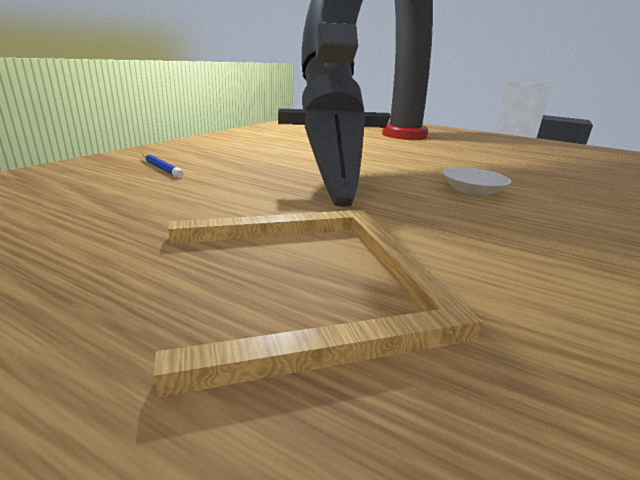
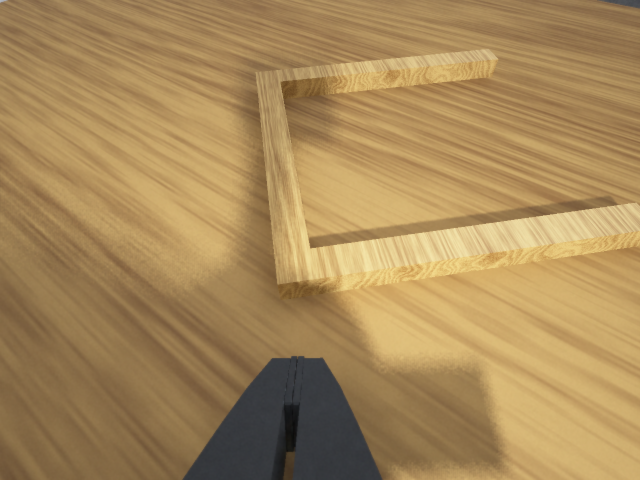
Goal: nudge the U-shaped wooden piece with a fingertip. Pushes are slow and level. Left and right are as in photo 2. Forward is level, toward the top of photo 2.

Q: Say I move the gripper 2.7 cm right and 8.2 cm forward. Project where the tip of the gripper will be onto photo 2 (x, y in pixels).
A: (359, 203)

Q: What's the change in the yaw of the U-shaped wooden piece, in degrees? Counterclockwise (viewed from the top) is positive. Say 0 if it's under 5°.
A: 0

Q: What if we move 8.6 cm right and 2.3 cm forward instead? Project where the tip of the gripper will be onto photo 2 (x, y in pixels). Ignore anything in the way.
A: (526, 313)
